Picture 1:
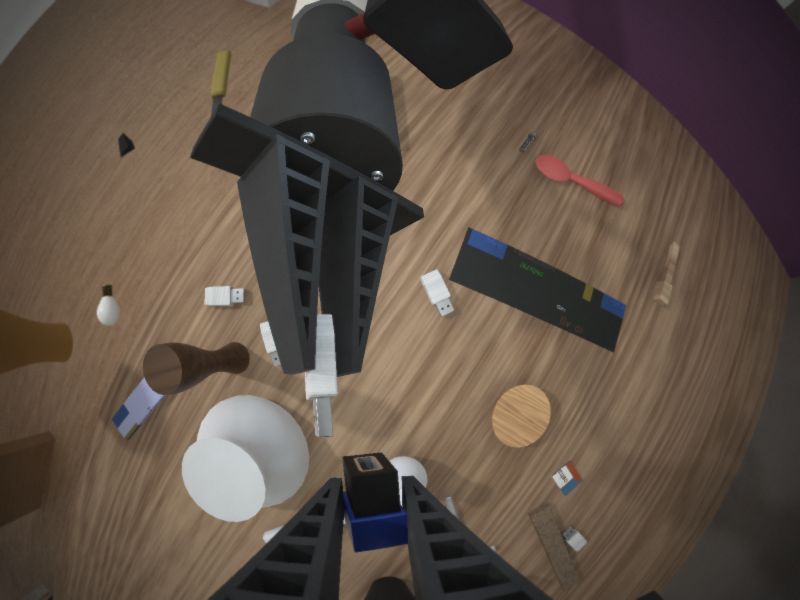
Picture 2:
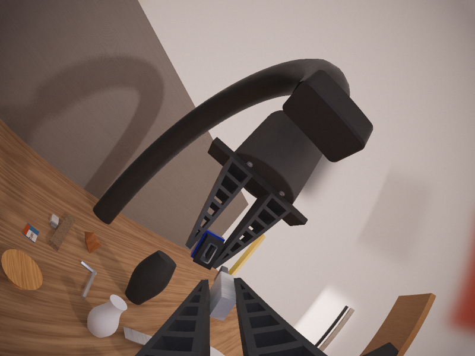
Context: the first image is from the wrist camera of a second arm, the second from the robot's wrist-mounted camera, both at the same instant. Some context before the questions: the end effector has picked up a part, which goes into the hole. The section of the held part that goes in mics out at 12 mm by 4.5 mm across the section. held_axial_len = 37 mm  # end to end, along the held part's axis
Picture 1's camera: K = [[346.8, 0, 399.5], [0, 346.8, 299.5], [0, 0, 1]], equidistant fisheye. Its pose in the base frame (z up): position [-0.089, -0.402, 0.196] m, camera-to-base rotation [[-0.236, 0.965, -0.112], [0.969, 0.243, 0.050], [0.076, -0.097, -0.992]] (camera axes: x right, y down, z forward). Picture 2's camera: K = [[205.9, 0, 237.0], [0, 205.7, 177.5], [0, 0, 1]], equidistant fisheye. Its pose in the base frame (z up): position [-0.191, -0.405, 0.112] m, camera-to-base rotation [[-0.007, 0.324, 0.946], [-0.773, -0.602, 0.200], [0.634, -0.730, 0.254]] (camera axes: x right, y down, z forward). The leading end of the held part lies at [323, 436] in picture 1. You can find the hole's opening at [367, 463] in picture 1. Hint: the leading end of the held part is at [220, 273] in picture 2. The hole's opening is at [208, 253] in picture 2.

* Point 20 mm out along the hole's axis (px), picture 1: [362, 399]
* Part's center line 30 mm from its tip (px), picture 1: [318, 342]
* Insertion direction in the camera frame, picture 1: [0.07, 0.99, -0.15]
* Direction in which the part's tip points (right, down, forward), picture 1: [0.10, 0.94, -0.32]
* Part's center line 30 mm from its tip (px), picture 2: [222, 301]
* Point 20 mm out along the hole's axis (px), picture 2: [211, 262]
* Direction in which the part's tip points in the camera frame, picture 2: [-0.09, -0.06, 0.99]
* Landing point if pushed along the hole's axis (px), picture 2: [219, 269]
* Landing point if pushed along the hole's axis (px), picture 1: [326, 460]
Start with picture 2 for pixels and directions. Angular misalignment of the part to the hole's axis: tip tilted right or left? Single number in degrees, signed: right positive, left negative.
8.0
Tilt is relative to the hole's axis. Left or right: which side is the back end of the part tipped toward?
Left
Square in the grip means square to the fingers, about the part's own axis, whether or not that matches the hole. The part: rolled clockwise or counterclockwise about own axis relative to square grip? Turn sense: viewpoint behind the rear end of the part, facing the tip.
Clockwise
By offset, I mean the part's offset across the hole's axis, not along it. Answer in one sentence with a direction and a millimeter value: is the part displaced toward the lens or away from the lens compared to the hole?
It is displaced 13 mm away from the lens.
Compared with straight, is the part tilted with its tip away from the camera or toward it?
It's tilted with its tip toward the camera.
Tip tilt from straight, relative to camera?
6.7° toward the camera.
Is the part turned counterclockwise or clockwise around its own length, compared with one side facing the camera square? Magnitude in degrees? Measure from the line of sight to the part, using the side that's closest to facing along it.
Clockwise, 28.0°
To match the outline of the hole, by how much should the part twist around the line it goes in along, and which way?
Clockwise, 3.8°.
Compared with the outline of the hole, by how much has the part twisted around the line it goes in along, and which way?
Anticlockwise, 3.8°.
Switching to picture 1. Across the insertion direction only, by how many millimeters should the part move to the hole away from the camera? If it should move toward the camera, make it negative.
-6 mm
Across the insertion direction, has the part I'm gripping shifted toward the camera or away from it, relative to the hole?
It has shifted away from the camera.
